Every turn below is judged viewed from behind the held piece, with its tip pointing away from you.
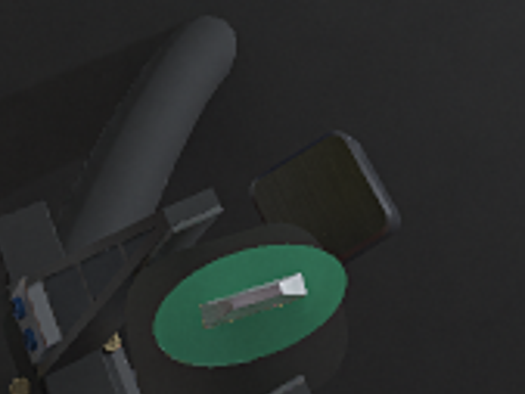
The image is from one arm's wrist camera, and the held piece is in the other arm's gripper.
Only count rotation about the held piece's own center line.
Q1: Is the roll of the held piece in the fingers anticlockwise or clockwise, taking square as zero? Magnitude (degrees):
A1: 11° anticlockwise
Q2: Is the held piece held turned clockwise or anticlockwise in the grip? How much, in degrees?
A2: 11° anticlockwise
